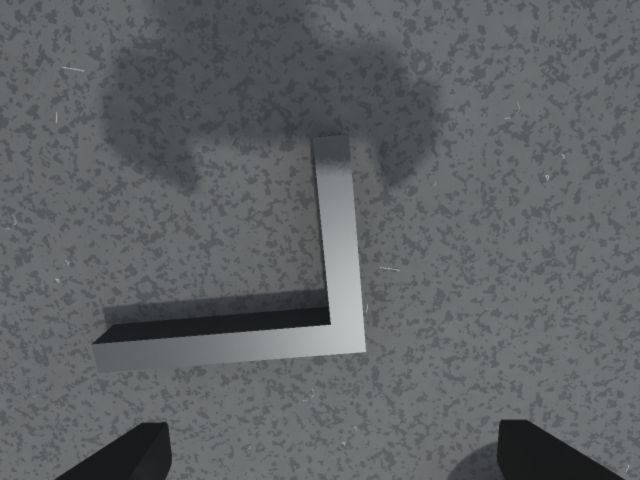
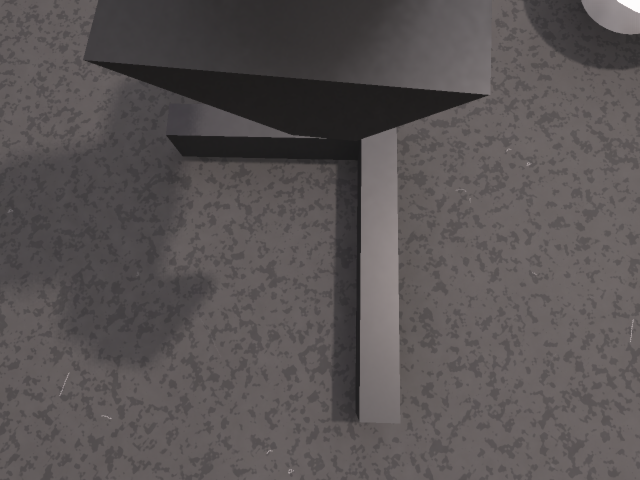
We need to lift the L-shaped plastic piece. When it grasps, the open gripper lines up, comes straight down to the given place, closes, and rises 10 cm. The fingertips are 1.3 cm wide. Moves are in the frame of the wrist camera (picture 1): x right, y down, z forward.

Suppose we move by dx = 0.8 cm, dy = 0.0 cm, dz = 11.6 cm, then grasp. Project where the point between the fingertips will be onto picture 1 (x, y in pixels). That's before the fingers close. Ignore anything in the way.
(340, 341)

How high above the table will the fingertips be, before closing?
1.2 cm

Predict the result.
A finger hits the L-shaped plastic piece on the way in.

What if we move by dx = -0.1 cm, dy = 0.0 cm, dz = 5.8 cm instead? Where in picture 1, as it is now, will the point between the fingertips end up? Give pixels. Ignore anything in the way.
(326, 375)

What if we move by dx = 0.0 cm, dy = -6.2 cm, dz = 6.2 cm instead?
(328, 222)
